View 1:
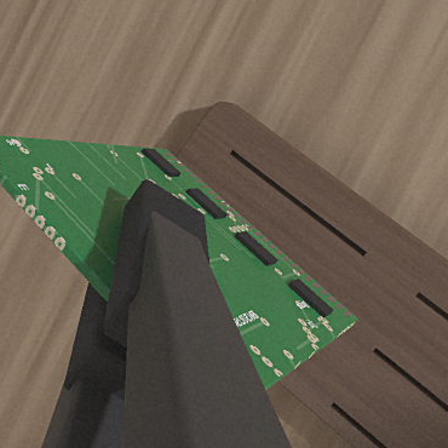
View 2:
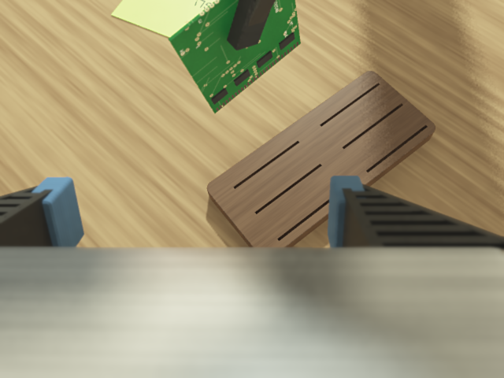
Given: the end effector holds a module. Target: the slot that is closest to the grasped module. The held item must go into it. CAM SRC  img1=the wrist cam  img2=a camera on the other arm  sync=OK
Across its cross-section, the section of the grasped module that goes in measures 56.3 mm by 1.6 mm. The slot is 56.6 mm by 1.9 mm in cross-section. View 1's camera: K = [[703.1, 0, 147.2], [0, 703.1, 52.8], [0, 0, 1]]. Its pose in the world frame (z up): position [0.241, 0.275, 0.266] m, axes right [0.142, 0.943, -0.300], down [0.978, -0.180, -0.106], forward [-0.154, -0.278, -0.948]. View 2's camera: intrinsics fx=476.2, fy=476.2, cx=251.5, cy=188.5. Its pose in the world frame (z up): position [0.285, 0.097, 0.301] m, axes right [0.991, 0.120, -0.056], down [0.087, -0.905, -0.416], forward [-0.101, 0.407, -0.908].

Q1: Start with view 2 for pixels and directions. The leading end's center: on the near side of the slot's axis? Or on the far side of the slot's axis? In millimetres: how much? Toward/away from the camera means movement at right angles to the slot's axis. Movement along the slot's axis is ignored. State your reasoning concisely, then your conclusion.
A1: Leading end at [257, 77], slot at [267, 164]
Gap along the axis ≈ 94.0 mm
Pushed straight in, it lands at [263, 163]
Its miss has a component of 0.7 px to the far side
Scale that way ≈ 1.29 px/mm
Offset = 0.7 / 1.29 = 0.5 mm
Answer: Far side, 0.5 mm
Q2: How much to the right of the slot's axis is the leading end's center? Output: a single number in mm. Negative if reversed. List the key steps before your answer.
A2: Leading end at [257, 77], slot at [267, 164]
Gap along the axis ≈ 94.0 mm
Pushed straight in, it lands at [263, 163]
Its miss has a component of 3.6 px left
Scale that way ≈ 1.46 px/mm
Offset = 3.6 / 1.46 = 2.5 mm
Answer: -2.5
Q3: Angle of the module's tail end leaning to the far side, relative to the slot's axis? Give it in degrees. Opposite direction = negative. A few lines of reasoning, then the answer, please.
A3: Leading end at [257, 77]
50 mm back along its center line: [237, 21]
If it were straight, that would be at [251, 1]
The difference has a component of 16.4 px to the near side
At about 1.84 px/mm, that's 16.4 / 1.84 = 8.9 mm
Its tail end leans asin(8.9 / 50) = 10° that way, so its leading end points to the far side
Answer: -10
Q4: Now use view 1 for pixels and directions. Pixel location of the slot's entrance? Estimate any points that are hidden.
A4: [295, 201]
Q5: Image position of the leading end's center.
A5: [252, 229]
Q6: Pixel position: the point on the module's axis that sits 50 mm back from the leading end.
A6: [140, 247]
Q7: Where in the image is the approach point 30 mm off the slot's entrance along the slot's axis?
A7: [285, 210]
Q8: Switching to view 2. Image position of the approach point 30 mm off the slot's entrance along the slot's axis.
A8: [265, 142]
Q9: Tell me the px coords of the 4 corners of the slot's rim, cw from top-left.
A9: [233, 186], [297, 140], [299, 142], [235, 188]
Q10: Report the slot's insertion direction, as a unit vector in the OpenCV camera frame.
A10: [0.06, 0.42, 0.91]
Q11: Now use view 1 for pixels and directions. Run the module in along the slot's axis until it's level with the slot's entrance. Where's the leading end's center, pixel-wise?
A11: [294, 193]
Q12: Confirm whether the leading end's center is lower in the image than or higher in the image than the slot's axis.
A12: Higher
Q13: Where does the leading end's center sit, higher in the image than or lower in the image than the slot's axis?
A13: Higher
